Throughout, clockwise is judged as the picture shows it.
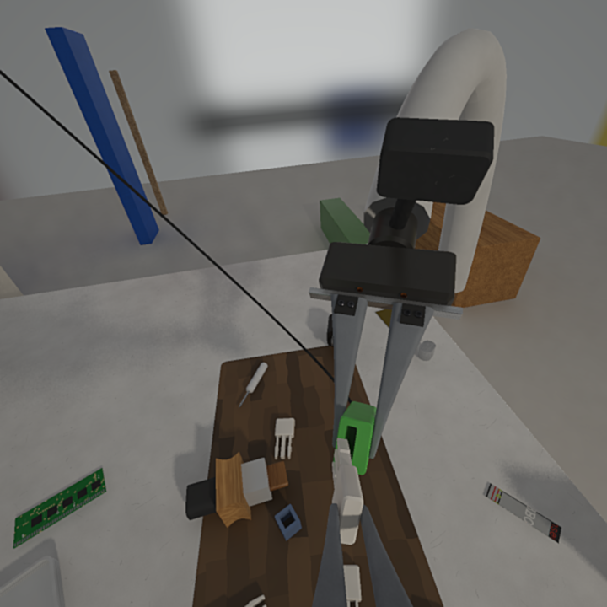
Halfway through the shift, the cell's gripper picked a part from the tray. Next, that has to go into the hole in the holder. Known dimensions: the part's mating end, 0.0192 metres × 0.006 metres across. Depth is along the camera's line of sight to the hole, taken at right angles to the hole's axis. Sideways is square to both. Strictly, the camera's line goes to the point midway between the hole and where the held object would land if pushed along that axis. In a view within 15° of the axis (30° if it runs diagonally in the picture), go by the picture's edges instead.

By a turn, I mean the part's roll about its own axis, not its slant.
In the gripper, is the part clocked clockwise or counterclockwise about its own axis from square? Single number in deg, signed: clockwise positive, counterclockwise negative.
7.9
